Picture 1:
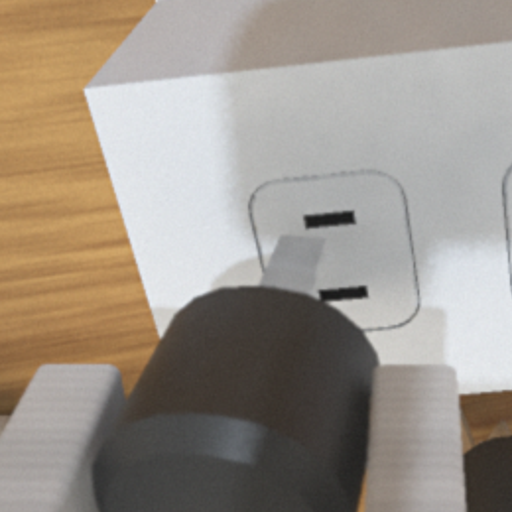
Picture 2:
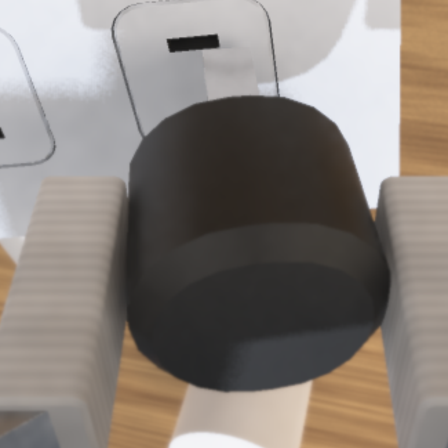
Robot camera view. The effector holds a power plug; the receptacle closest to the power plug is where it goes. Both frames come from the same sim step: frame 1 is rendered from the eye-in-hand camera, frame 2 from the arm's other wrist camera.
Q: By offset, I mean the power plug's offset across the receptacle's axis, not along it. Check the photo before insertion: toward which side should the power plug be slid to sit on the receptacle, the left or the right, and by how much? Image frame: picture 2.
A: The left, 3.7 mm
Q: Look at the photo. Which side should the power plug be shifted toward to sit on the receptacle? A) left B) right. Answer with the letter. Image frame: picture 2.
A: A
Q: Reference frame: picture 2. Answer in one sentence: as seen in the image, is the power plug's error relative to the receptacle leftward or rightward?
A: Its error is rightward.
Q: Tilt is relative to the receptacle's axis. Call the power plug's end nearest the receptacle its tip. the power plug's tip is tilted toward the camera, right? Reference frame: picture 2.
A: no
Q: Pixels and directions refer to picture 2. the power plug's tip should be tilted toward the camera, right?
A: yes
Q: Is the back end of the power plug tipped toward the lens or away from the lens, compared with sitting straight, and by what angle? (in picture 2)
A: Toward the lens, 2°
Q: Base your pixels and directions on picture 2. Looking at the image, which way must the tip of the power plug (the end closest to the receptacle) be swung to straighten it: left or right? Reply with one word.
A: right
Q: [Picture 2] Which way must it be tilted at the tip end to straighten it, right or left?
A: right
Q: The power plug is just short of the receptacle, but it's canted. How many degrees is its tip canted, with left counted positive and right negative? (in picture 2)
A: +7°
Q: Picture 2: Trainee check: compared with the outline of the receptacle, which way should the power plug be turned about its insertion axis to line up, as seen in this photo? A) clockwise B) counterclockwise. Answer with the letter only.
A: B
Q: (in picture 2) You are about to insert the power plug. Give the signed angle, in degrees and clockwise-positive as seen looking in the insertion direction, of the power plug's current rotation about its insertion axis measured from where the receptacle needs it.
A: +7°
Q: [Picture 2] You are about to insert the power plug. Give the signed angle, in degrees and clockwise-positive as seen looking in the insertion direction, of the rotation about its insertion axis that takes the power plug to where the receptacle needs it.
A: -7°
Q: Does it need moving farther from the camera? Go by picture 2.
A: Yes.
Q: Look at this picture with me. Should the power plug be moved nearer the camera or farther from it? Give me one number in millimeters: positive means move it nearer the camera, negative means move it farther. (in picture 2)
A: -1.2 mm
